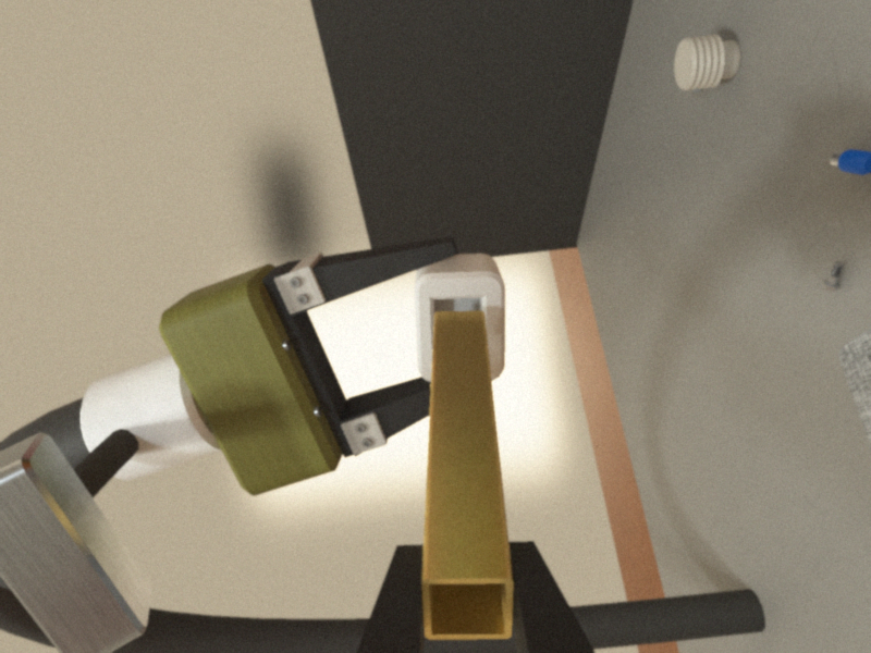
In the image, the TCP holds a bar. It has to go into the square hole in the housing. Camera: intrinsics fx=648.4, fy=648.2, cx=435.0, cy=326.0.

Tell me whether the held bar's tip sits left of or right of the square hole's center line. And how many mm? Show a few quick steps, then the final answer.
Tip at (459, 333), square hole at (458, 322)
Gap along the axis ≈ 13.3 mm
Pushed straight in, it lands at (458, 322)
Its miss has a component of 0.1 px left
Scale that way ≈ 2.38 px/mm
Offset = 0.1 / 2.38 = 0.0 mm
=> 0.0 mm
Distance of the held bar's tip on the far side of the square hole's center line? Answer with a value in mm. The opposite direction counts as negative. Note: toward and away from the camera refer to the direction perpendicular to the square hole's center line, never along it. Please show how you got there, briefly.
Tip at (459, 333), square hole at (458, 322)
Gap along the axis ≈ 13.3 mm
Pushed straight in, it lands at (458, 322)
Its miss has a component of 0.0 px closer to the camera
Scale that way ≈ 2.26 px/mm
Offset = 0.0 / 2.26 = 0.0 mm
=> 0.0
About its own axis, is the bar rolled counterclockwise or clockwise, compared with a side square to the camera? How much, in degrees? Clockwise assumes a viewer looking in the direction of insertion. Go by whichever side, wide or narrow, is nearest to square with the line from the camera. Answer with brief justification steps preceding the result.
Across its tip, its midline runs from (434, 333) to (484, 332)
Square to the camera, that would run from (434, 334) to (484, 332)
So it's rolled about 0°
=> 0°
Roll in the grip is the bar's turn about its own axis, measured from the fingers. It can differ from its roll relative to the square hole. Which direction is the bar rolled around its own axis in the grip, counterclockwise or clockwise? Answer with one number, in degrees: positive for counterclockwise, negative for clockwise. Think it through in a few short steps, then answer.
Across its tip, its midline runs from (434, 333) to (484, 332)
Square in the fingers, that would run from (434, 333) to (484, 332)
So it's rolled about 0°
=> 0
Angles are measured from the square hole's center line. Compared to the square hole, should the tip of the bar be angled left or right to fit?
Left.
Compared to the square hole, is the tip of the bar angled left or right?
Right.
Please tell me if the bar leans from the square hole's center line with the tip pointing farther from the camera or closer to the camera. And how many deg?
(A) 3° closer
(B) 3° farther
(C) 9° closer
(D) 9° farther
C
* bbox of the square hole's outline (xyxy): [433, 298, 483, 346]
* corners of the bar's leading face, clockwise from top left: (433, 311), (484, 310), (484, 354), (435, 355)
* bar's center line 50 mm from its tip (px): (461, 405)
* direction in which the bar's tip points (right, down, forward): [0.02, -0.47, 0.88]
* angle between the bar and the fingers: 7°
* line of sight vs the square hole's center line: 19°
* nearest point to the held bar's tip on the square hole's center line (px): (459, 333)
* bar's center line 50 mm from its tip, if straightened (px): (466, 384)
